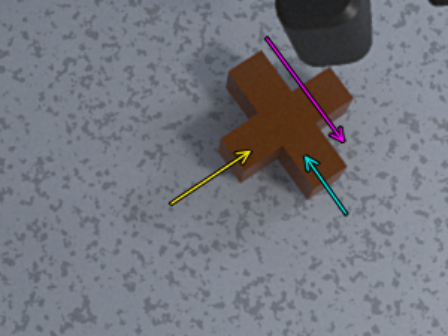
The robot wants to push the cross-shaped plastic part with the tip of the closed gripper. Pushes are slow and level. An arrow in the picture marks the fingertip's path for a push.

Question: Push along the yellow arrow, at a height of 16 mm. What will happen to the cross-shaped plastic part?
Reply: It slides along with almost no turn.
